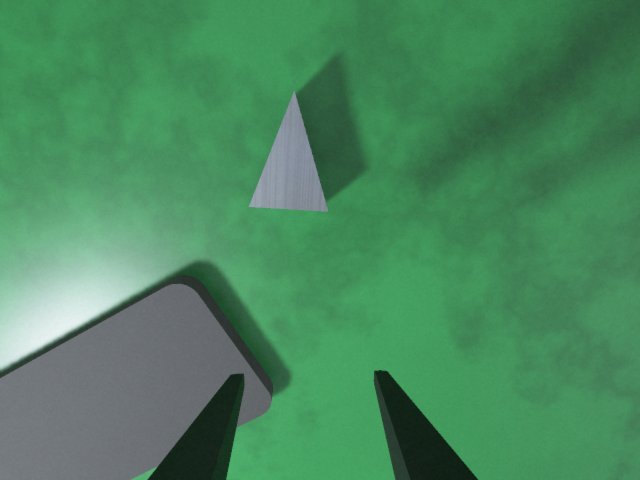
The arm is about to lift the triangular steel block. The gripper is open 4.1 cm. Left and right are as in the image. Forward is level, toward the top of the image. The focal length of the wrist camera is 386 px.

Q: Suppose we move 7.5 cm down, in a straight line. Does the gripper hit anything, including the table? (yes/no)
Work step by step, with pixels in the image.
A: Path of the gripper's tip: (309, 377) to (308, 282)
Height above the table: 6.0 cm to -1.5 cm
After 6.0 cm, a finger hits the table at (357, 291).
Answer: yes
